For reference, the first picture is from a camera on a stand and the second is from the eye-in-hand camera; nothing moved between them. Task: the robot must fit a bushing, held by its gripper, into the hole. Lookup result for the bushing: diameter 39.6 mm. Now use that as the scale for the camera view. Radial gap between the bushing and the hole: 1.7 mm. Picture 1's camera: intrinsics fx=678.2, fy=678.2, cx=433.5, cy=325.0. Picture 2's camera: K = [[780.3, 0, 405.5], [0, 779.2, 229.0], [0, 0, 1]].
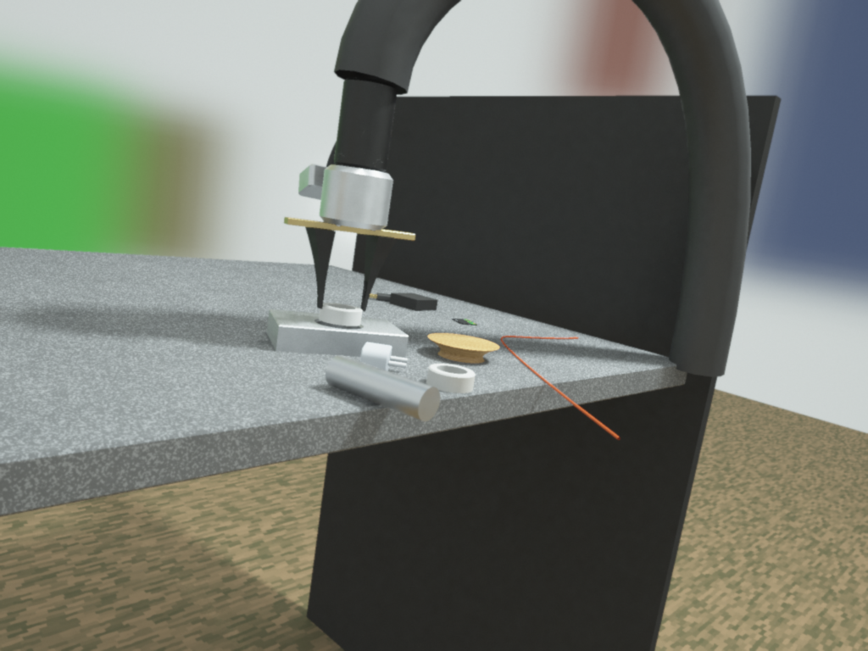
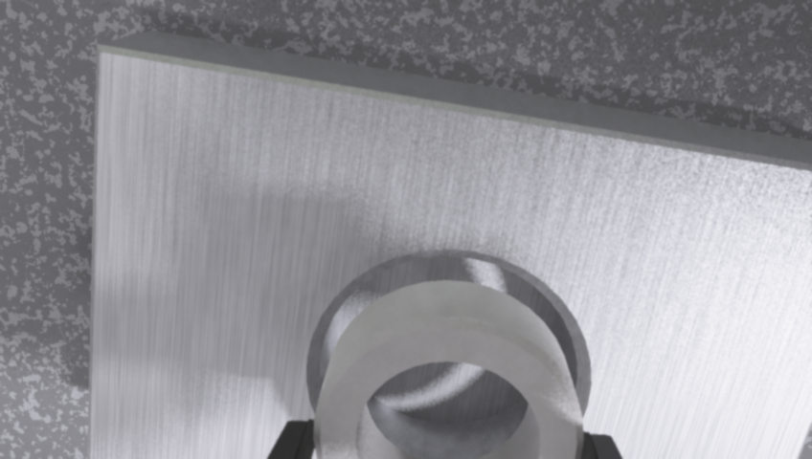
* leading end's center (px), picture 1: (339, 321)
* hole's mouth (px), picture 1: (339, 323)
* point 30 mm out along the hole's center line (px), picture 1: (343, 292)
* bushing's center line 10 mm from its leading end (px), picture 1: (341, 311)
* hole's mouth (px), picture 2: (447, 382)
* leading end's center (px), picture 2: (447, 392)
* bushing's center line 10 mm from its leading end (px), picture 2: (447, 427)
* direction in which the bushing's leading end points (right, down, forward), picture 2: [0.04, -0.32, 0.95]
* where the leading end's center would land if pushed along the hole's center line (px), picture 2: (447, 385)
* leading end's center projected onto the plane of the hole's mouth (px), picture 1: (339, 323)

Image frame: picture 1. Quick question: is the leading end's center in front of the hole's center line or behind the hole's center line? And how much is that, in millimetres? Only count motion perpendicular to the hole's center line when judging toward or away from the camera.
0.6 mm in front

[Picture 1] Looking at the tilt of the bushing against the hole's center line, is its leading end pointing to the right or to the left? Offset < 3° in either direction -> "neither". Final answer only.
neither
